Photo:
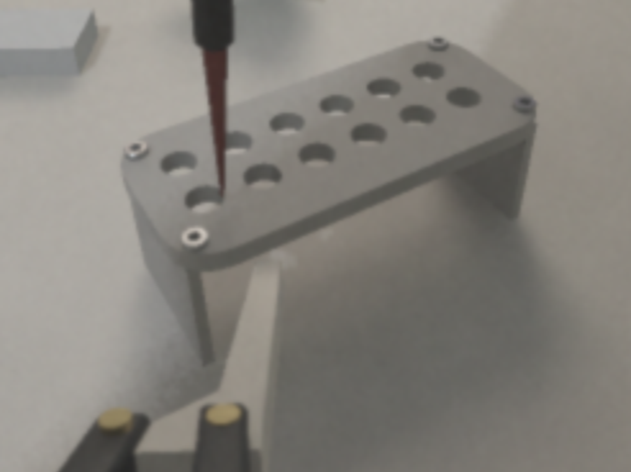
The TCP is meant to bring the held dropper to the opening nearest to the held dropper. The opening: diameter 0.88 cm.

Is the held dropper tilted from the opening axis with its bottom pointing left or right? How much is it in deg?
Left, 3°

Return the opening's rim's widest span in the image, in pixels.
40 px

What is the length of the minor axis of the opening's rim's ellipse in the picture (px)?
27 px

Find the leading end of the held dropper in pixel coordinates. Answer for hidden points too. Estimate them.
(222, 195)

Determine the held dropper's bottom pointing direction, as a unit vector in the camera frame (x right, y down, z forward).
[-0.01, 0.80, 0.60]

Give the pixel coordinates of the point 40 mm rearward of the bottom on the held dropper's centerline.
(213, 30)

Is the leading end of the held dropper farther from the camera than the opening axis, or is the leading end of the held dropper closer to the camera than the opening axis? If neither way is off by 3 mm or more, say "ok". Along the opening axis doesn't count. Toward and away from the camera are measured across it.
ok

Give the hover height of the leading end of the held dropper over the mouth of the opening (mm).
2.1 mm

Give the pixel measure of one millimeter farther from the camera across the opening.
3.1

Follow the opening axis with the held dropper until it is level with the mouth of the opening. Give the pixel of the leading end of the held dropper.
(223, 202)

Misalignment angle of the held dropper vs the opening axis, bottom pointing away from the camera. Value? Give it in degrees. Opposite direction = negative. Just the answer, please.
-1

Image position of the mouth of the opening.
(204, 198)
